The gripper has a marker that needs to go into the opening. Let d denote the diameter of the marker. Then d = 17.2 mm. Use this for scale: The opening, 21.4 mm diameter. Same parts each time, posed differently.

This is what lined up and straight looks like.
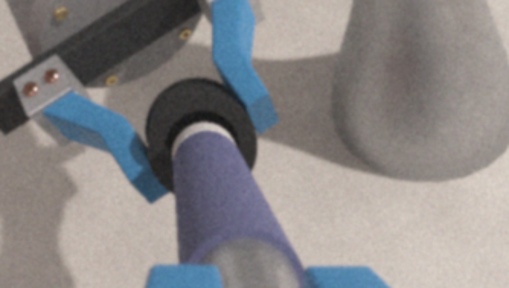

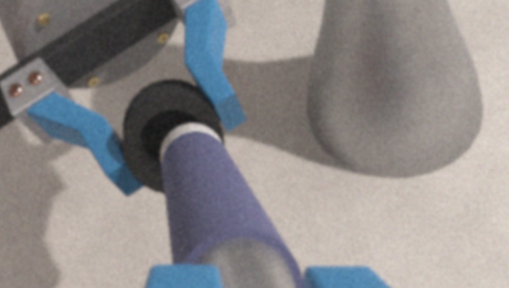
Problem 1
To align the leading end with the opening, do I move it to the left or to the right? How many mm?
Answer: 5 mm left
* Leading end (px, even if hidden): [192, 154]
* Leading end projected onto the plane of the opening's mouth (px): [188, 138]

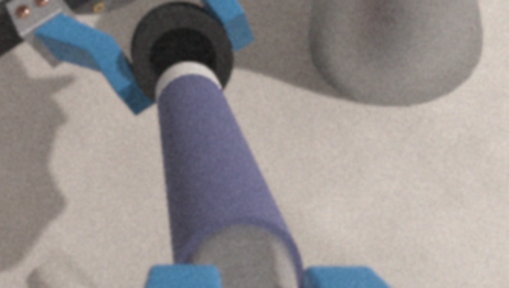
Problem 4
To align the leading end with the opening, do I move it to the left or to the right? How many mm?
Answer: 0 mm
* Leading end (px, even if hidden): [187, 92]
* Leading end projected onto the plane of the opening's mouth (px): [183, 76]

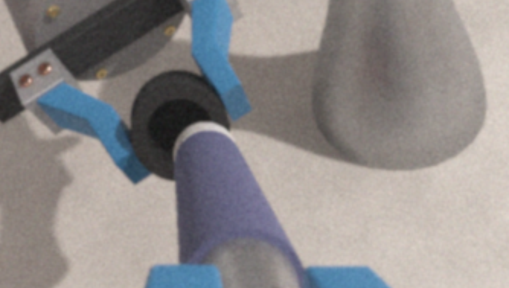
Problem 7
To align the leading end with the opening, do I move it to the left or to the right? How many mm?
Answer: 6 mm left
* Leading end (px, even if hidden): [205, 153]
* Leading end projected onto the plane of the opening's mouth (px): [199, 135]

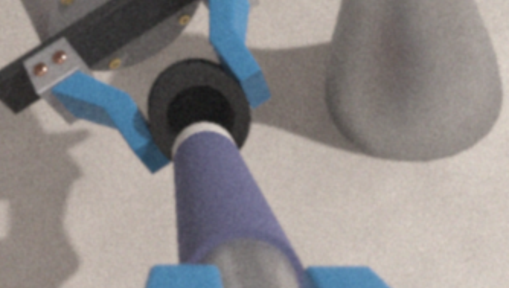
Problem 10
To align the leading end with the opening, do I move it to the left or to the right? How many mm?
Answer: 0 mm
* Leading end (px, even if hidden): [204, 153]
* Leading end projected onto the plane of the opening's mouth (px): [199, 137]

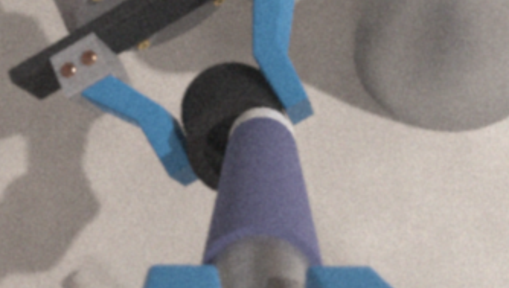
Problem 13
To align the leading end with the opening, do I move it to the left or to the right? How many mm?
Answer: 7 mm left
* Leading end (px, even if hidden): [262, 138]
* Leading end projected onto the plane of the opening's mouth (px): [256, 121]

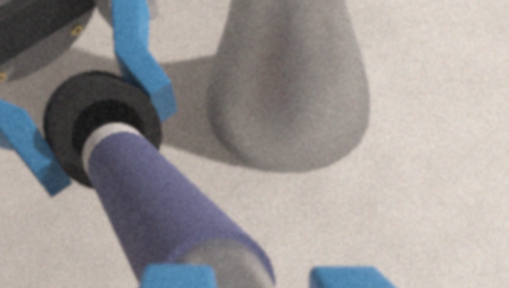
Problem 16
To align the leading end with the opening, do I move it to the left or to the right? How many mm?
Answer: 0 mm
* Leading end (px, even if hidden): [114, 154]
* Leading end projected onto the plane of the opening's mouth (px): [107, 146]

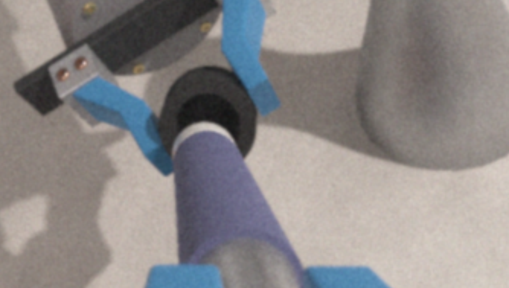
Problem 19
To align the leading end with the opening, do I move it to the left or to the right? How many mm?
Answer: 0 mm
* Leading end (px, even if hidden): [204, 153]
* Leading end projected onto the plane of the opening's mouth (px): [207, 132]
